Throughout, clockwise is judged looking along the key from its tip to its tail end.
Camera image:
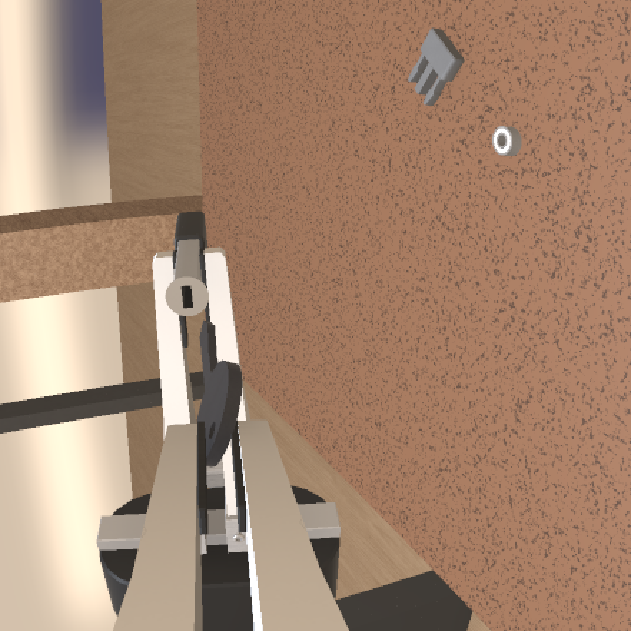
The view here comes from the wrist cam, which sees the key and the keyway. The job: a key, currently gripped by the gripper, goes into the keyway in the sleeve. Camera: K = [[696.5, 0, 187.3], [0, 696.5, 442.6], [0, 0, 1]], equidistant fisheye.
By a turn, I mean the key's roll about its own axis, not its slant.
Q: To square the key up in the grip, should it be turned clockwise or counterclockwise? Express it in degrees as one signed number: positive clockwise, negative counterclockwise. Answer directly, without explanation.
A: +22
